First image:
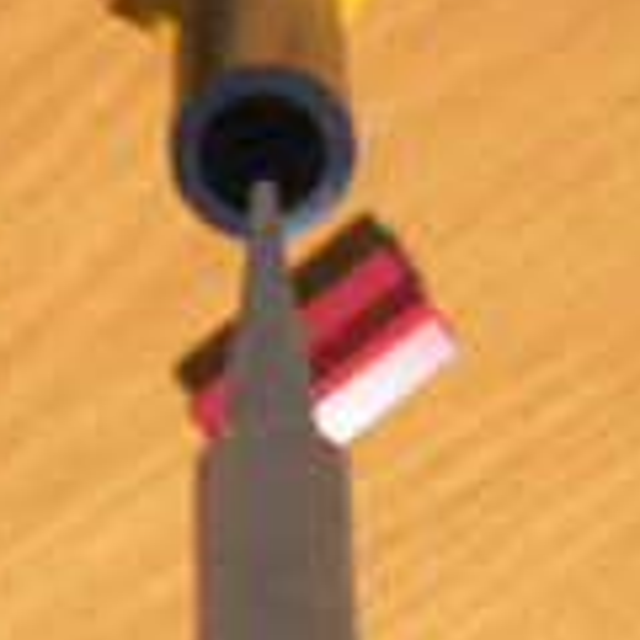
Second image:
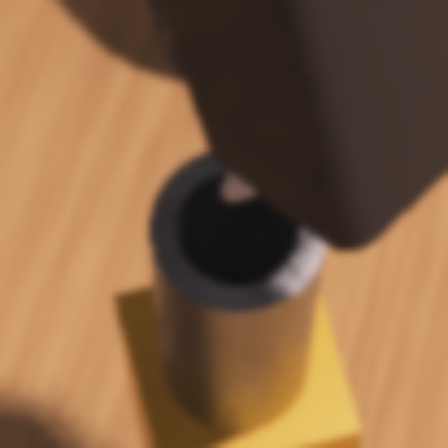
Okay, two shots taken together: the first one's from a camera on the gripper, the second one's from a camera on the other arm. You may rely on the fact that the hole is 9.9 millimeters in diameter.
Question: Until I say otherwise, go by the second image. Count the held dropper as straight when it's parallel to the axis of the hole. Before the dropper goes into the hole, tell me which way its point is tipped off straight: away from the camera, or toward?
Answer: Away
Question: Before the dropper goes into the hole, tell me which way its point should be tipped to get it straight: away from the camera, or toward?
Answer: Toward
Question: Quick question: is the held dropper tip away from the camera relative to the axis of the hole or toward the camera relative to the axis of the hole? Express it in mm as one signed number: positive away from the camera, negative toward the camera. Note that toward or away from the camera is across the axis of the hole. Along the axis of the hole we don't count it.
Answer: 0.6
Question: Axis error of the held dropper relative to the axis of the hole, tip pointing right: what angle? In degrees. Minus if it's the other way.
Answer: -12
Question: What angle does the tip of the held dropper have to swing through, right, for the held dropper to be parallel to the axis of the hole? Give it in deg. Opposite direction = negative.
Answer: 12
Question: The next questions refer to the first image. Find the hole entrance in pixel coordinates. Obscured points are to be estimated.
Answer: (262, 156)
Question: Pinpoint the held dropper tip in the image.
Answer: (264, 188)
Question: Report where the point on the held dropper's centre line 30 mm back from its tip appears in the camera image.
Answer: (274, 541)
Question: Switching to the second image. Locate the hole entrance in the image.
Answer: (237, 228)
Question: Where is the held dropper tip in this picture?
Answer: (231, 191)
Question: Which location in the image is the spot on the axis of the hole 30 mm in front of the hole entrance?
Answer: (240, 45)
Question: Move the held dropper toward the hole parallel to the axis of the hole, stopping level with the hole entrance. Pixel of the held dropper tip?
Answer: (231, 221)
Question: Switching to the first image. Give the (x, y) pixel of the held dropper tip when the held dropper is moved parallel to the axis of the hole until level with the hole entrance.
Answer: (262, 147)
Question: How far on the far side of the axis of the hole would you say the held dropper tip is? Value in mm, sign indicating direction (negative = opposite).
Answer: -0.8
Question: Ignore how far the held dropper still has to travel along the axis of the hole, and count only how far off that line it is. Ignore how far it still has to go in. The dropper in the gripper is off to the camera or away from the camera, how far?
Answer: To the camera, 0.8 mm.
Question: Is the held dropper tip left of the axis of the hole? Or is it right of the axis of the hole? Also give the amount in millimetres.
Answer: 0.0 mm
